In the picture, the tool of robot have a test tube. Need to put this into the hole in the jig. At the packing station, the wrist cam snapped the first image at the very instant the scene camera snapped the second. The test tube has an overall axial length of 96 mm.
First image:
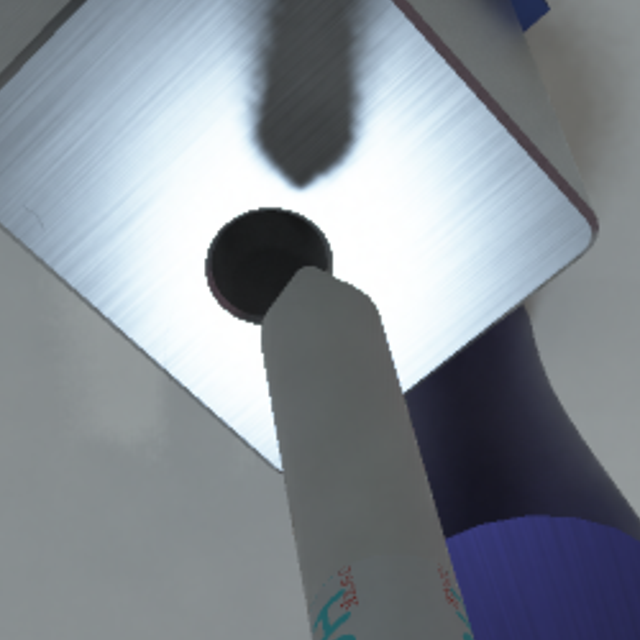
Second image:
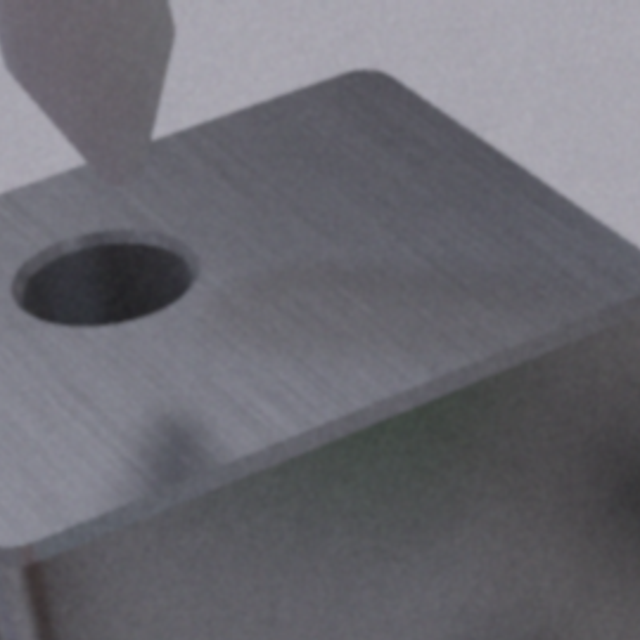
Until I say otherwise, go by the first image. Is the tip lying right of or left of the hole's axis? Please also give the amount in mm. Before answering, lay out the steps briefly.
Tip at (308, 279), hole at (269, 267)
Gap along the axis ≈ 9.8 mm
Pushed straight in, it lands at (304, 231)
Its miss has a component of 37.3 px right
Scale that way ≈ 10.4 px/mm
Offset = 37.3 / 10.4 = 3.6 mm
=> right, 3.6 mm
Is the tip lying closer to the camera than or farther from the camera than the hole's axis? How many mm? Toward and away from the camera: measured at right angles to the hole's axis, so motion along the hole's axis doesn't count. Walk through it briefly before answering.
The first image: tip at (308, 279), hole at (269, 267)
The second image: tip at (122, 174), hole at (105, 277)
Let g be the gap along the axis, d the offset away from the first image's camera, and s the offset to the right in the first image
s ≈ 3.6 mm
In the first image it looks 1.3 mm out along the axis: 0.45 g + 0.89 d - 0.02 s = 1.3
In the second image it looks 6.3 mm out along the axis: 0.87 g + 0.15 d - 0.48 s = 6.3
Solving: g = 9.8 mm, d = -3.4 mm
=> closer, 3.4 mm
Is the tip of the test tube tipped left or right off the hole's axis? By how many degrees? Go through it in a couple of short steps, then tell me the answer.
Tip at (308, 279)
30 mm back along its center line: (352, 470)
If it were straight, that would be at (325, 461)
The difference has a component of 26.6 px right
At about 12.91 px/mm, that's 26.6 / 12.91 = 2.1 mm
Its back end leans asin(2.1 / 30) = 4° that way, so its tip points left
=> left, 4 degrees
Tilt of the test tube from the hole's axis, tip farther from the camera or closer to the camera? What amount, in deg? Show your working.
Tip at (308, 279)
30 mm back along its center line: (352, 470)
If it were straight, that would be at (325, 461)
The difference has a component of 12.6 px farther from the camera
At about 10.79 px/mm, that's 12.6 / 10.79 = 1.2 mm
Its back end leans asin(1.2 / 30) = 2° that way, so its tip points closer to the camera
=> closer, 2 degrees
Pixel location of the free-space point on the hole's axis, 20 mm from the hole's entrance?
(275, 373)
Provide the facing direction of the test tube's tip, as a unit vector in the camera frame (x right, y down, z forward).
[-0.07, -0.66, 0.74]
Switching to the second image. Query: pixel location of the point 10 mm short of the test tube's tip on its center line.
(88, 40)
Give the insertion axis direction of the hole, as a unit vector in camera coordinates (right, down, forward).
[0.03, 0.79, 0.61]
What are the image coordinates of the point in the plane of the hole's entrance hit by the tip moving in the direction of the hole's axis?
(147, 304)
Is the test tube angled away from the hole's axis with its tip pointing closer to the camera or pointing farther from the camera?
farther
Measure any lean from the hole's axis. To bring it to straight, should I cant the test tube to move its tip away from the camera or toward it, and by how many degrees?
Tip toward the camera, 3°
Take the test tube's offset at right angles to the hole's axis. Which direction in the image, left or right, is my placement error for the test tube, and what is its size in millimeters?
Right, 2.3 mm
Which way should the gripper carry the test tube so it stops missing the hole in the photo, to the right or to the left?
It should carry it to the left.
